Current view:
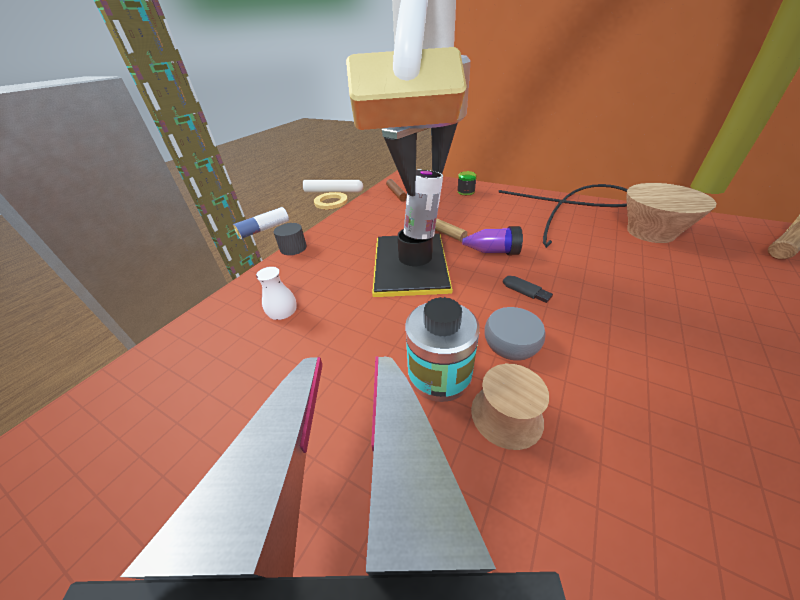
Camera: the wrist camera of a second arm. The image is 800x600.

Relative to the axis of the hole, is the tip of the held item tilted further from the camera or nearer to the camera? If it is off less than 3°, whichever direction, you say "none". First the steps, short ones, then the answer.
If it were straight, the held item would be seen about 61° from end-on
It's seen about 68° from end-on
Its back end leans 68 - 61 = 7° further from the camera, so its tip points nearer to the camera
=> nearer
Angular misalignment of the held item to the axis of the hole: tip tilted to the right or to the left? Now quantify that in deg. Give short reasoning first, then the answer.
Tip at [418, 233]
50 mm back along its center line: [424, 185]
If it were straight, that would be at [418, 186]
The difference has a component of 6.7 px to the right
At about 1.03 px/mm, that's 6.7 / 1.03 = 6.5 mm
Its back end leans asin(6.5 / 50) = 7° that way, so its tip points to the left
=> 7° left
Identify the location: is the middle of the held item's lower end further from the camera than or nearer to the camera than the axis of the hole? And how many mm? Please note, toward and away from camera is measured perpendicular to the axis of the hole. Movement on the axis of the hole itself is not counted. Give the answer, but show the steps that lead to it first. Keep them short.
Tip at [418, 233], hole at [414, 234]
Gap along the axis ≈ 2.7 mm
Pushed straight in, it lands at [418, 235]
Its miss has a component of 0.6 px nearer to the camera
Scale that way ≈ 0.46 px/mm
Offset = 0.6 / 0.46 = 1.3 mm
=> 1.3 mm nearer
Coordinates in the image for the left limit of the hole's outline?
[398, 235]
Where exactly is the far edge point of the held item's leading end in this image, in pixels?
[418, 227]
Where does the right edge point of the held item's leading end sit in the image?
[434, 234]
